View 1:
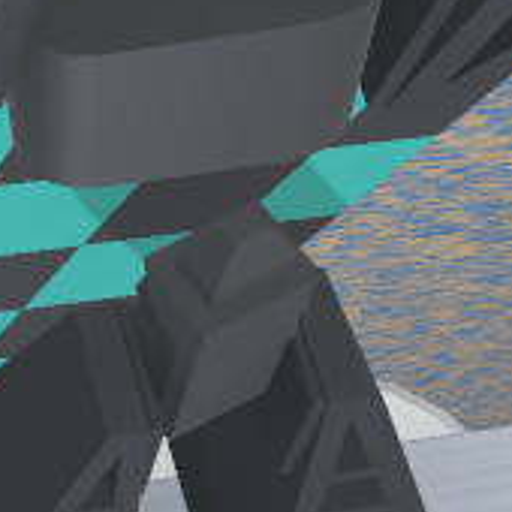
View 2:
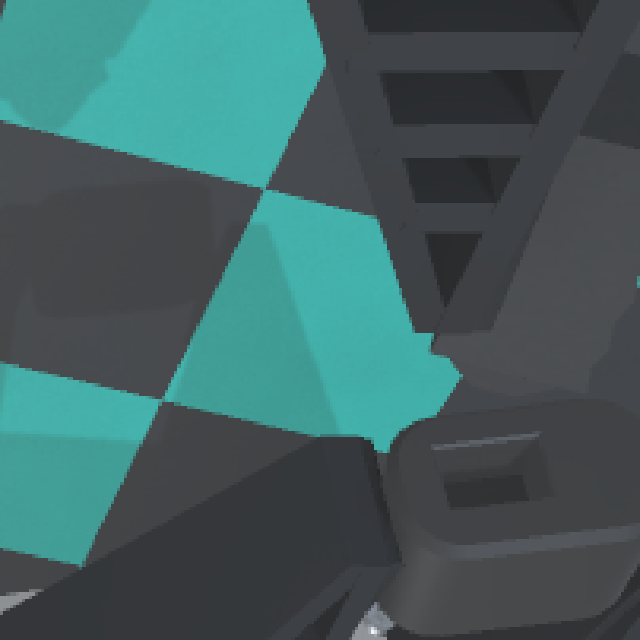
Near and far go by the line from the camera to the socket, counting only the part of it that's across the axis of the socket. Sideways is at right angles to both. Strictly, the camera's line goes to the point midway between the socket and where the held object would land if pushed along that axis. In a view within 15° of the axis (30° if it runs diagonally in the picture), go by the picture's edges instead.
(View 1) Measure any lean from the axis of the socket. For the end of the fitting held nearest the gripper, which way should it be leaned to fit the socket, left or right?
right
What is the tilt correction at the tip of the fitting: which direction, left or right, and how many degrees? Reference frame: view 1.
Left, 5°
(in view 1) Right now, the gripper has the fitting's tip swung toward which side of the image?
Right
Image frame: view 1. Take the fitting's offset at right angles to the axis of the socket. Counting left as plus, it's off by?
-4.1 mm
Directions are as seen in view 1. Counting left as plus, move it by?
4.1 mm
